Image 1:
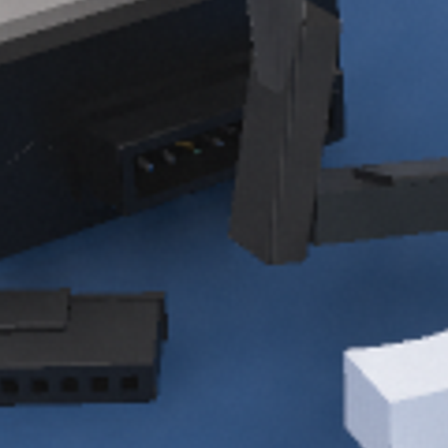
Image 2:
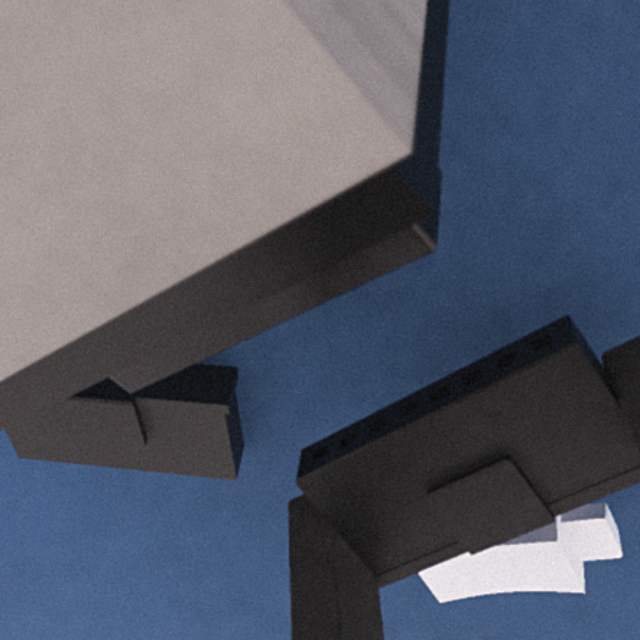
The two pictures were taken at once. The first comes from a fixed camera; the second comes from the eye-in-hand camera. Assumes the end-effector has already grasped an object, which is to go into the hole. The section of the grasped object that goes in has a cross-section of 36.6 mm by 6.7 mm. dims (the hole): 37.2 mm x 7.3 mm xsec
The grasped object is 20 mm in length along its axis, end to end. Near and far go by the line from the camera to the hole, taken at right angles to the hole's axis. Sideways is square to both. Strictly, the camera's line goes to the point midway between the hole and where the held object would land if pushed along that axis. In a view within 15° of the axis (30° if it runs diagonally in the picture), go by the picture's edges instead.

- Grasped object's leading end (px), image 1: [346, 189]
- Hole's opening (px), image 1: [236, 143]
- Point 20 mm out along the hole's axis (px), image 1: [314, 189]
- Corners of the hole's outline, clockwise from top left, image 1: [132, 156], [333, 87], [334, 130], [136, 200]
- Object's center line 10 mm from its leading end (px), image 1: [386, 198]
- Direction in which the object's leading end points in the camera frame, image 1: [-0.59, -0.26, 0.76]
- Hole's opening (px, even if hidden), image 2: [273, 293]
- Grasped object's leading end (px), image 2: [424, 401]
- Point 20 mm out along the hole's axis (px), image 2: [383, 397]
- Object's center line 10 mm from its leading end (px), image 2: [469, 460]
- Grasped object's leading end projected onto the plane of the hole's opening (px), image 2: [299, 280]
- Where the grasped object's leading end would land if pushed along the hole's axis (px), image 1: [256, 136]

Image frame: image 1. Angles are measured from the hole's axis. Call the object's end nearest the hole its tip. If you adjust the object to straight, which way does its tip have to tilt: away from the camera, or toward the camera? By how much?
Toward the camera, 8.4 degrees

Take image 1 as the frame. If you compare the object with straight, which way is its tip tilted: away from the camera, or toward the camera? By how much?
Away from the camera, 8.4 degrees

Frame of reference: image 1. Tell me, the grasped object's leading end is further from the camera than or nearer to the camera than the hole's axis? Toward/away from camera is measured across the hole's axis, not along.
Further

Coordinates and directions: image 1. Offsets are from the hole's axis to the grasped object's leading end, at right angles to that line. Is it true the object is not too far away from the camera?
No

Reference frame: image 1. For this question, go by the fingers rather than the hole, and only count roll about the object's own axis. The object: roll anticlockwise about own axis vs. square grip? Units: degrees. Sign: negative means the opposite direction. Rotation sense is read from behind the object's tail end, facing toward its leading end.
0.3

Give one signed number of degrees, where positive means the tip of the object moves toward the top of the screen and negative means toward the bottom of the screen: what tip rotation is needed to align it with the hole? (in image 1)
9.9

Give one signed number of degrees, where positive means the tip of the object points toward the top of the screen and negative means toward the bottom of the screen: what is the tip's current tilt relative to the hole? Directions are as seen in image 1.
-9.9

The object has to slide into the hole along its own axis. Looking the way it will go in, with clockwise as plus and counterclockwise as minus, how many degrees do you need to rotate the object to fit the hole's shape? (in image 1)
-12.4°

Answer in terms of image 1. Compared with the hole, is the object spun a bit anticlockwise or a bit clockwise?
clockwise

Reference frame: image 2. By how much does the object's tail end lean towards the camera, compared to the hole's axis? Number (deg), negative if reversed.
10.5

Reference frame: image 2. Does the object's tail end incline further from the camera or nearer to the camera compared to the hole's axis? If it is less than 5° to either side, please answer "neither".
Nearer

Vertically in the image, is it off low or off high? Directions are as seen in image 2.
High

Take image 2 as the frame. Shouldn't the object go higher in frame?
No
